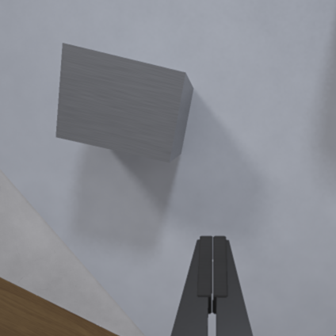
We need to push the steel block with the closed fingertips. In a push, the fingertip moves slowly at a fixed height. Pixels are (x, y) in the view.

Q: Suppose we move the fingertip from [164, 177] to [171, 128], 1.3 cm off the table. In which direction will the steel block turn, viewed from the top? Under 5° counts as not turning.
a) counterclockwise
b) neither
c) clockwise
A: a
